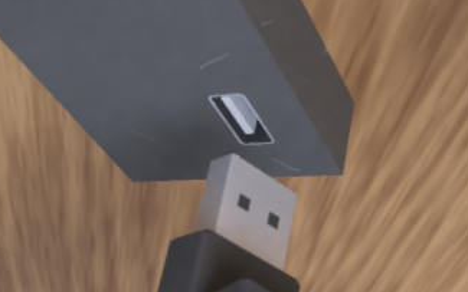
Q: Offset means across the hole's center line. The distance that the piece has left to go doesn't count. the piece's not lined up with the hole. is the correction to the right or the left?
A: to the left

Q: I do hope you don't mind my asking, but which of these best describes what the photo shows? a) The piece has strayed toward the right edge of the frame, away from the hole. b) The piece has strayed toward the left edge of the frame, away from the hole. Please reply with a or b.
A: a

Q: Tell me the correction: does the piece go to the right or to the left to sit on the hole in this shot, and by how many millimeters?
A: To the left, 3.3 millimeters

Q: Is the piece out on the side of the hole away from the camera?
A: No

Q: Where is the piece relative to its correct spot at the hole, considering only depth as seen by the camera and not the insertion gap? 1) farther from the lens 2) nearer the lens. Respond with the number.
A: 2

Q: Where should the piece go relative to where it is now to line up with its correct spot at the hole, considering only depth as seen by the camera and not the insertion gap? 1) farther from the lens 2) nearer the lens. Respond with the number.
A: 1

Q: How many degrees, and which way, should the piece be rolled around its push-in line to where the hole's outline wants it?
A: 24° clockwise.

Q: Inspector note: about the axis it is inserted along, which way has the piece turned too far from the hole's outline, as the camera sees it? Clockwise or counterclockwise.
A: counterclockwise

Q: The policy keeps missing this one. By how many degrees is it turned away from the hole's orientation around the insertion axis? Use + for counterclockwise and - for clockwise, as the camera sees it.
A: 24°
